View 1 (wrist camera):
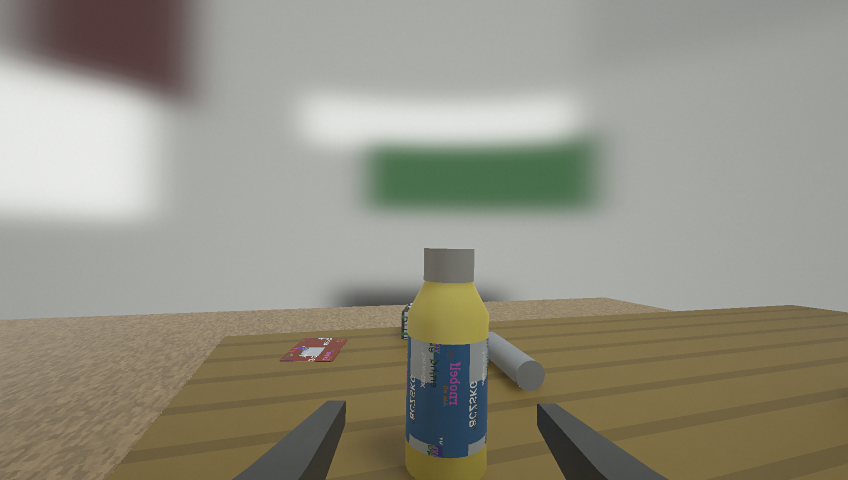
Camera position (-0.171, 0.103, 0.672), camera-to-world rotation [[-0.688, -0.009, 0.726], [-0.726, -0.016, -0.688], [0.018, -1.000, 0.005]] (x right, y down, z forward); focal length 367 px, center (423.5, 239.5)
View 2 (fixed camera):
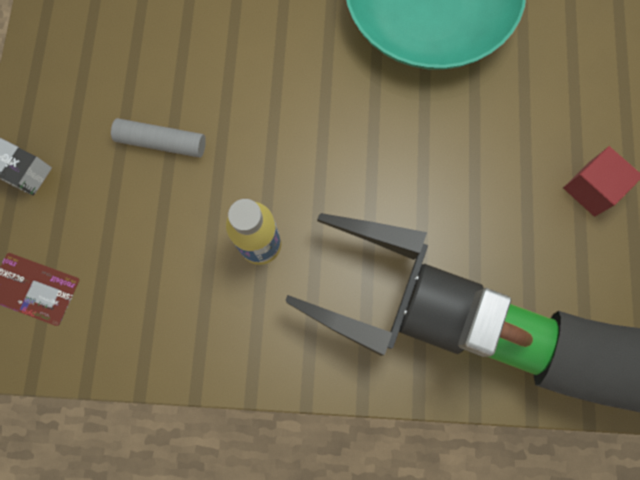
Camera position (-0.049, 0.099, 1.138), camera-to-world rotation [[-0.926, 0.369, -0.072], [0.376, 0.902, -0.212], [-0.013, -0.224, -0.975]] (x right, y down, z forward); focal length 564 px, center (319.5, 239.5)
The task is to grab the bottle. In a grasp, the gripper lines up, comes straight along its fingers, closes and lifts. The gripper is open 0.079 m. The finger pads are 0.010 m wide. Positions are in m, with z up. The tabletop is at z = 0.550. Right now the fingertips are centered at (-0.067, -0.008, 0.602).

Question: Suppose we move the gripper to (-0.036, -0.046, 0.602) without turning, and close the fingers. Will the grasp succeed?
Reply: Yes.
